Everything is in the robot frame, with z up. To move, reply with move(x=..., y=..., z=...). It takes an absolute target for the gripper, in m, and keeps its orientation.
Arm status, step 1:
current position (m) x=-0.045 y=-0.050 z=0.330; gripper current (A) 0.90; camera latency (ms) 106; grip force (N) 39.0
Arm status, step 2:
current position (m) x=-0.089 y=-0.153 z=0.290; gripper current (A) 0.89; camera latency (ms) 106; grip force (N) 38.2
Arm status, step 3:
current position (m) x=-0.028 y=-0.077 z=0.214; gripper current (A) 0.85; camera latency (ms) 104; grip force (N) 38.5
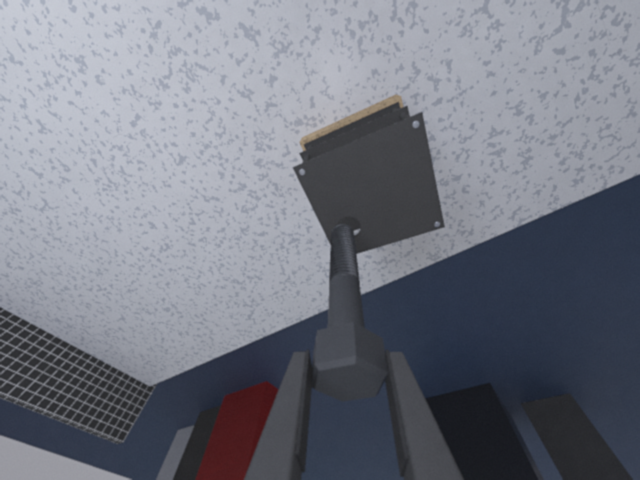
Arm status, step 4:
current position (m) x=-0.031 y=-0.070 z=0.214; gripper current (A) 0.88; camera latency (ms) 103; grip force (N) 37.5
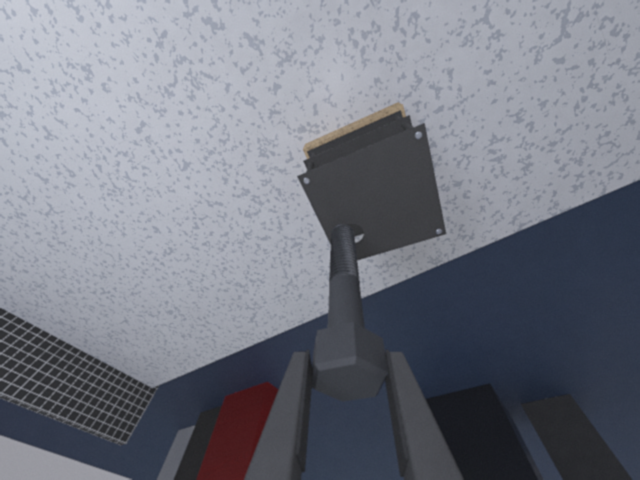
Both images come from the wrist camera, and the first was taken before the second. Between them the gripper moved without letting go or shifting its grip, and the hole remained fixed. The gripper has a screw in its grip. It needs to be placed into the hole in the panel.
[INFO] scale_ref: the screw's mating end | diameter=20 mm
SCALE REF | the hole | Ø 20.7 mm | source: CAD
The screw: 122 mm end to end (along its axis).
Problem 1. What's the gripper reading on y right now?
-0.070 m
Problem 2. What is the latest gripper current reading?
0.88 A
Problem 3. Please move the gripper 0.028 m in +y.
move(x=-0.031, y=-0.042, z=0.214)
